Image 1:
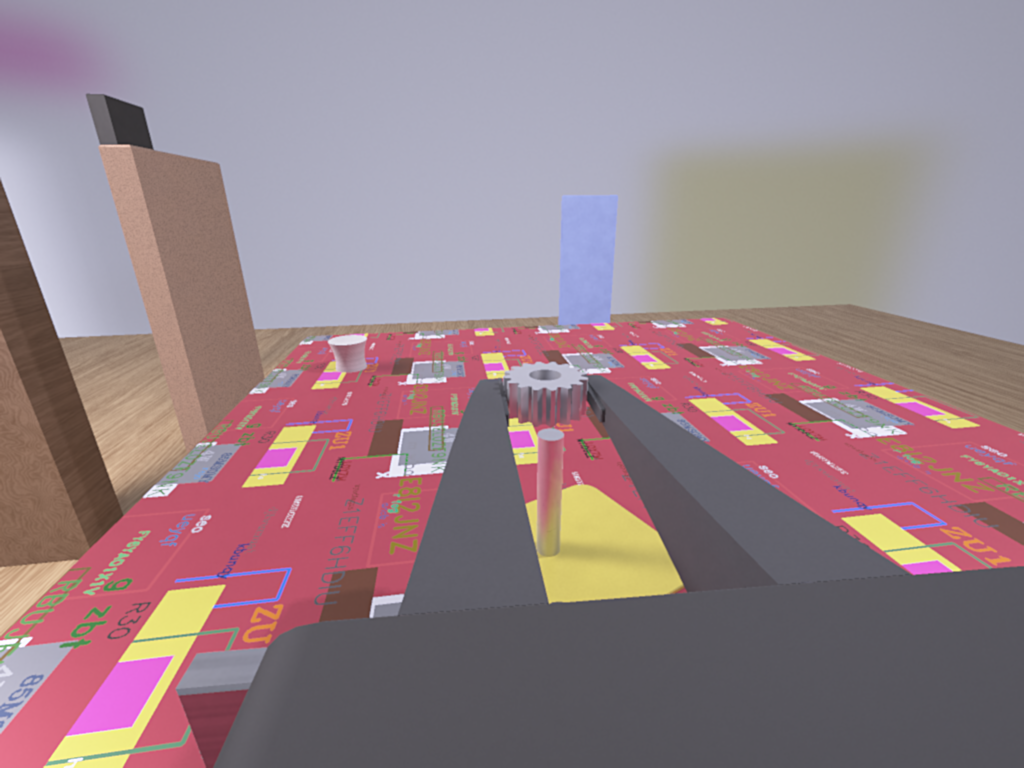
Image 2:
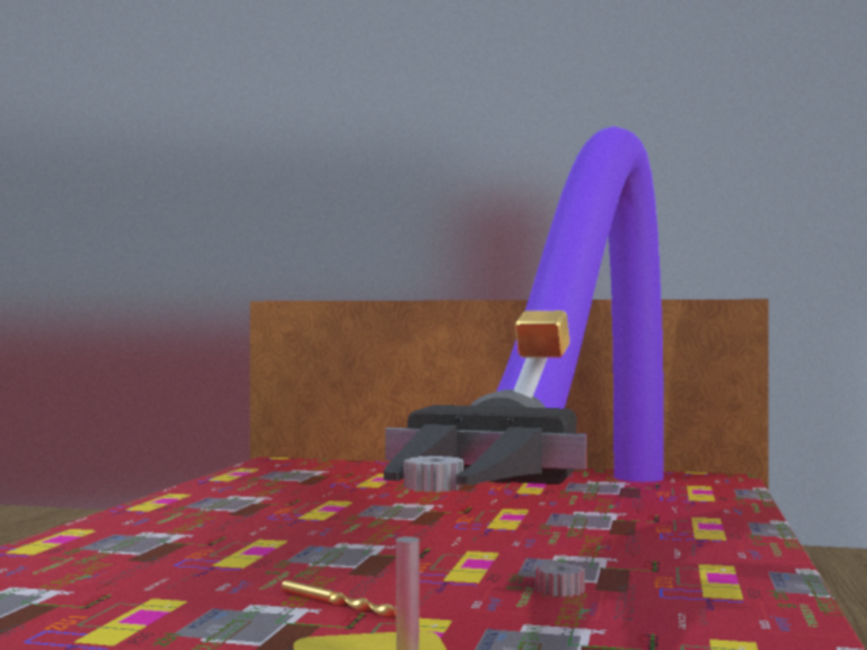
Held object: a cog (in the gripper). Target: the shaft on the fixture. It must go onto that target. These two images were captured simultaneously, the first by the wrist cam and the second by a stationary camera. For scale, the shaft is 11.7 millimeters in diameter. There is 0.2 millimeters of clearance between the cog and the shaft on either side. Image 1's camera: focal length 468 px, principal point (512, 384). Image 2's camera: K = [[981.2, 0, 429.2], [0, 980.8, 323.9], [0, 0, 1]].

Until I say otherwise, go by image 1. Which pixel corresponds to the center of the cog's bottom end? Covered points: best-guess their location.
(544, 409)

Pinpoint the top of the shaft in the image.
(550, 434)

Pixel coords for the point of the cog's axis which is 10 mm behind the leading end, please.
(545, 385)

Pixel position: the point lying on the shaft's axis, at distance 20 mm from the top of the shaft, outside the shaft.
(551, 393)

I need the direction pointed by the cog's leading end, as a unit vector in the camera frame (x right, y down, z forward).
[0.01, 0.93, 0.35]

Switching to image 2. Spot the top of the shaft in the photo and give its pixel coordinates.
(407, 539)

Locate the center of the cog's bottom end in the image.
(433, 486)

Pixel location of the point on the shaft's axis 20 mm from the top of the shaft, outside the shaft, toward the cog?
(407, 500)

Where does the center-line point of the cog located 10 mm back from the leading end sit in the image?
(433, 467)

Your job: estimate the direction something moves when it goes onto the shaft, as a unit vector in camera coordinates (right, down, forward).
[0.00, 1.00, 0.01]

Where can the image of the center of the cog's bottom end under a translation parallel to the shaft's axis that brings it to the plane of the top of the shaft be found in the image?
(433, 530)

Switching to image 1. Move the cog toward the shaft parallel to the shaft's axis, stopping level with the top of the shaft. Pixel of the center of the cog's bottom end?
(543, 462)

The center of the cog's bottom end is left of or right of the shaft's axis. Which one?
left

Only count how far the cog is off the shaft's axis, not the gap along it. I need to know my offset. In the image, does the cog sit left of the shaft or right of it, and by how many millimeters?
Left of it, 2.6 mm

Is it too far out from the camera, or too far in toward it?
Too far in toward the camera, 24.8 mm.

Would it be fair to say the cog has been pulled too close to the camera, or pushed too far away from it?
pulled

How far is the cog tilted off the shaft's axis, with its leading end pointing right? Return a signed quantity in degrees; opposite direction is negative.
0
